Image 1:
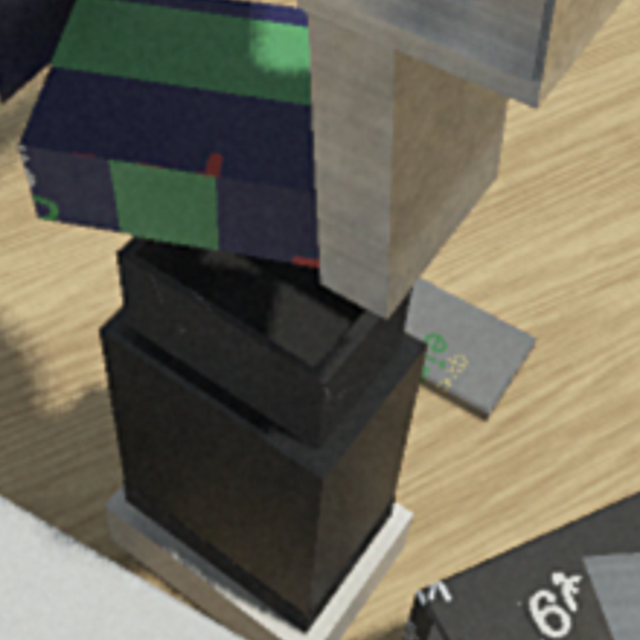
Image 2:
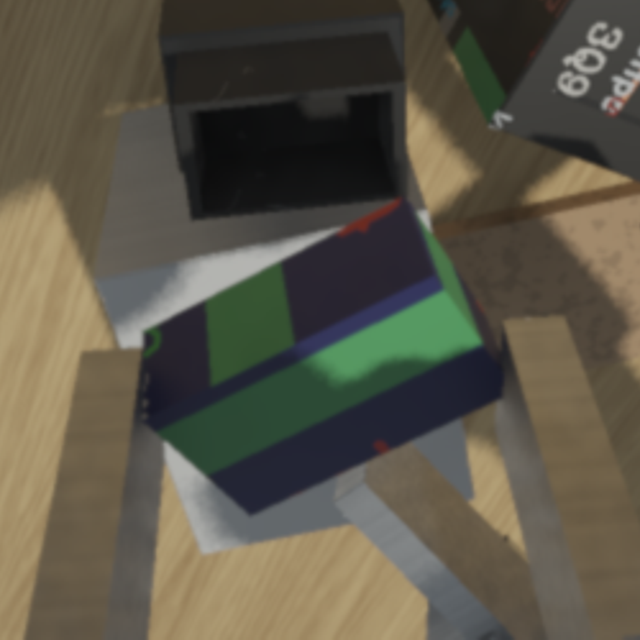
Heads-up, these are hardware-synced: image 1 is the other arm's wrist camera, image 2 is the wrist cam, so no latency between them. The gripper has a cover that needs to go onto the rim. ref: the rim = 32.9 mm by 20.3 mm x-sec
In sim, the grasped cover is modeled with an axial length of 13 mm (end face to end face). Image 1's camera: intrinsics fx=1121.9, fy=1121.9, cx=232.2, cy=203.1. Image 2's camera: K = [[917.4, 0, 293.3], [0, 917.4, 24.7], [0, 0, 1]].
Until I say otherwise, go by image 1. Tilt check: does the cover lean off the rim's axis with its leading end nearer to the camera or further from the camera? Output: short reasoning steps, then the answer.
If it were straight, the cover would be seen about 43° from end-on
It's seen about 38° from end-on
Its rear end leans 43 - 38 = 5° nearer to the camera, so its leading end points further from the camera
Answer: Further
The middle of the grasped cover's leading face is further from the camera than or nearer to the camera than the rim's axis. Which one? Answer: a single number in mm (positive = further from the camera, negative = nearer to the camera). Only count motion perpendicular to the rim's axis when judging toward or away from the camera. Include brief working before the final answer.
Image 1: leading end at (229, 161), rim at (263, 263)
Image 2: leading end at (317, 318), rim at (295, 153)
Let g be the gap along the axis, d the offset away from image 1's camera, and s the offset to the right in image 1
s ≈ -4.1 mm
In image 1 it looks 11.0 mm out along the axis: 0.62 g + 0.79 d + 0.02 s = 11.0
In image 2 it looks 20.4 mm out along the axis: 0.57 g - 0.68 d - 0.47 s = 20.4
Solving: g = 25.4 mm, d = -5.9 mm
Answer: -5.9
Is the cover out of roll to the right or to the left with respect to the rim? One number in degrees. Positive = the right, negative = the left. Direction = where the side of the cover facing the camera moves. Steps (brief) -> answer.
Across its leading end, its midline runs from (70, 135) to (395, 187)
Matched to the rim, that would run from (104, 86) to (368, 244)
So it's rolled about 26° to the right
Answer: 26
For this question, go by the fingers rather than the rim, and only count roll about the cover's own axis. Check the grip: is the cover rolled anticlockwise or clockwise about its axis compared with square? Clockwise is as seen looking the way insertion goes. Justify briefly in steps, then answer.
Across its leading end, its midline runs from (70, 135) to (395, 187)
Square in the fingers, that would run from (104, 86) to (369, 244)
So it's rolled about 25° anticlockwise
Answer: Anticlockwise
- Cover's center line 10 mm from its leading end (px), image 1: (228, 100)
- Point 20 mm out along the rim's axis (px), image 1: (266, 156)
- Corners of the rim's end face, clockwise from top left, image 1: (115, 252), (212, 161), (415, 275), (325, 384)
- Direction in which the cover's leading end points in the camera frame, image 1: [0.01, 0.58, 0.81]
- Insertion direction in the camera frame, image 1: [0.01, 0.66, 0.75]
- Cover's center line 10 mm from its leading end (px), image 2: (330, 386)
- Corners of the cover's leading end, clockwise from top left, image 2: (142, 328), (404, 193), (482, 307), (241, 425)
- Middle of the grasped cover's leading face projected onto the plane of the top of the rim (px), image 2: (300, 193)
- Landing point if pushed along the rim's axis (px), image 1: (231, 300)
